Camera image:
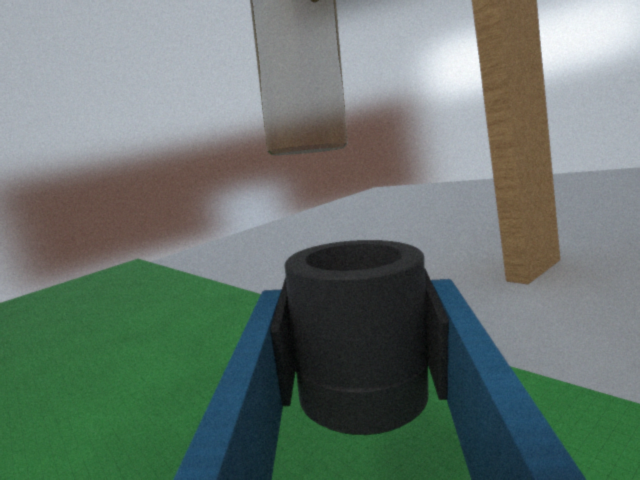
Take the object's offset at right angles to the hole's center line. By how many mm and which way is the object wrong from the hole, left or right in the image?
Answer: 9 mm left

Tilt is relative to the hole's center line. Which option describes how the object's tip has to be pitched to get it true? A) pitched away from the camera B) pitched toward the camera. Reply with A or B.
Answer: A

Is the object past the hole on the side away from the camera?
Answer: Yes

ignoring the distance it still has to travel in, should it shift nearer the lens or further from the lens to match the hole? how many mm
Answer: nearer the lens, 17 mm

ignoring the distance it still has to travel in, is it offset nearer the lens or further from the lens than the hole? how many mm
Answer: further from the lens, 17 mm
